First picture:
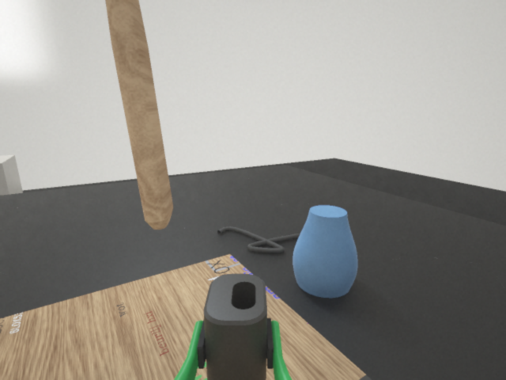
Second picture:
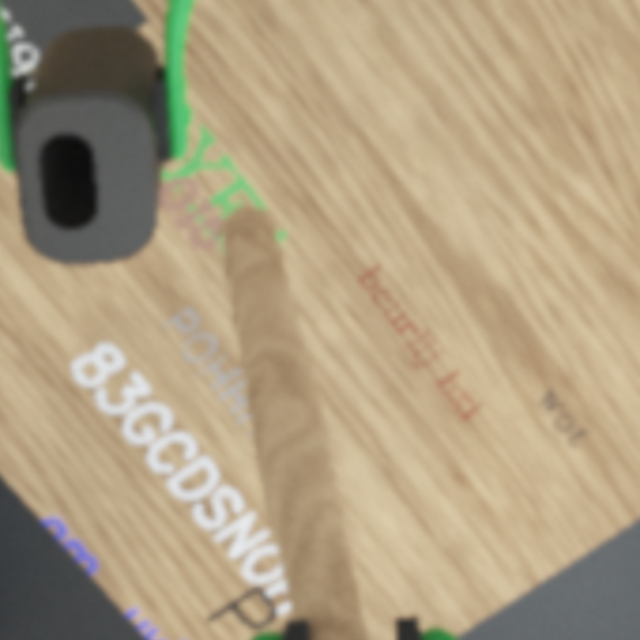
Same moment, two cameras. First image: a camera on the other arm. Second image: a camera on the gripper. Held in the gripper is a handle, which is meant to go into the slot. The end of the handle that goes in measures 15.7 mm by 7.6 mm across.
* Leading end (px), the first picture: (161, 224)
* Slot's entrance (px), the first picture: (243, 294)
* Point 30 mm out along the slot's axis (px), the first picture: (243, 218)
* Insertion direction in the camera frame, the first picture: [0.00, 0.97, 0.26]
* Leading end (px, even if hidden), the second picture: (248, 245)
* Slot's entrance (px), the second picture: (68, 182)
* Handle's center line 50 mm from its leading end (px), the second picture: (286, 421)
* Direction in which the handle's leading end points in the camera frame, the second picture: [-0.19, -0.22, 0.96]
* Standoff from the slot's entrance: 27.7 mm
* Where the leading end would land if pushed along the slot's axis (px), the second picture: (245, 172)
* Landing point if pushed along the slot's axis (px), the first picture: (167, 293)
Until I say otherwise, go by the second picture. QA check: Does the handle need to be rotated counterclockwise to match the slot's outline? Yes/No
No
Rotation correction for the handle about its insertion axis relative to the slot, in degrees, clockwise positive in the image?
+4
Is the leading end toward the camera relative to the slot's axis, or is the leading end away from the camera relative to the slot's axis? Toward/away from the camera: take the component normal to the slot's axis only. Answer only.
Toward
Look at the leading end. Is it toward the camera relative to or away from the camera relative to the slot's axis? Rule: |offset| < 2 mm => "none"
Toward
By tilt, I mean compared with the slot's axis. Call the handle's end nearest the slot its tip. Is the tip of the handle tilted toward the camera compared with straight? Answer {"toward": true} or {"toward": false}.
{"toward": false}
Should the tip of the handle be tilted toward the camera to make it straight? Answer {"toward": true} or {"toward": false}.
{"toward": true}
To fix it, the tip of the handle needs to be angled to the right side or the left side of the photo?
It needs to be angled to the right side.
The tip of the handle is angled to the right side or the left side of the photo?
It is angled to the left side.
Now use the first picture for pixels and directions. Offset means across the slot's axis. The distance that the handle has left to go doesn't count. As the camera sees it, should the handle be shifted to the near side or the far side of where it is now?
the near side
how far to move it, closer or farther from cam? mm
closer, 5.8 mm
